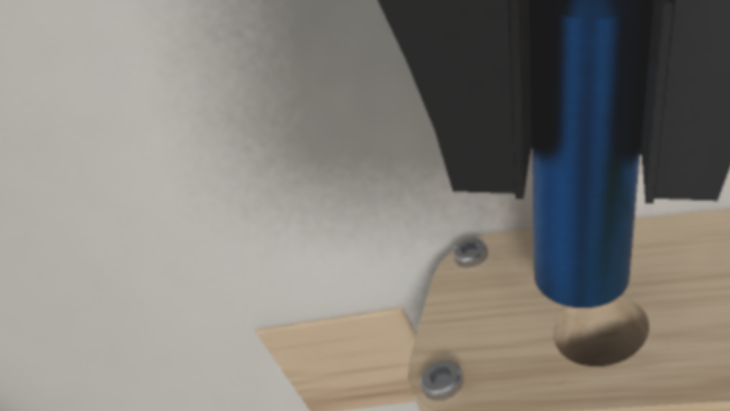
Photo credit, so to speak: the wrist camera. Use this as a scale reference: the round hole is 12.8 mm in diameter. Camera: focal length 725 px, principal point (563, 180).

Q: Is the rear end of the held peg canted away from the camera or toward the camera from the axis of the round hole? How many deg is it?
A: 1° toward
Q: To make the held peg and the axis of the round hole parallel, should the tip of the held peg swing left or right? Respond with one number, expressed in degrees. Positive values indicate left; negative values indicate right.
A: -10
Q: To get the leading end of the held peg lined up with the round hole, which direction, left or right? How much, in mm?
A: 1.4 mm right
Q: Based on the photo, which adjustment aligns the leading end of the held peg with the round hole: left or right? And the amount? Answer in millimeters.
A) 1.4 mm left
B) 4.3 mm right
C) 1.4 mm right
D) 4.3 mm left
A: C
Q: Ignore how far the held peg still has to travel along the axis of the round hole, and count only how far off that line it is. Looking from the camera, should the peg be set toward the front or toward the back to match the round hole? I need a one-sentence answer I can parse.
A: It should be set toward the front.
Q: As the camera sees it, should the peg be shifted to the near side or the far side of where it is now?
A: the near side
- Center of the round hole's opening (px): (600, 328)
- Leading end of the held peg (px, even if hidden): (581, 284)
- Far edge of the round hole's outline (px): (594, 295)
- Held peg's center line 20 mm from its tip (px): (586, 151)
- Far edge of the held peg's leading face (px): (577, 261)
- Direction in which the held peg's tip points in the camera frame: [-0.01, 0.82, 0.57]
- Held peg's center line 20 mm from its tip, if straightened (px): (555, 153)
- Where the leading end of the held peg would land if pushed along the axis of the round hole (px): (589, 324)
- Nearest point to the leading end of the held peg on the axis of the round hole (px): (593, 287)
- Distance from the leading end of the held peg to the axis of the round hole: 1.8 mm
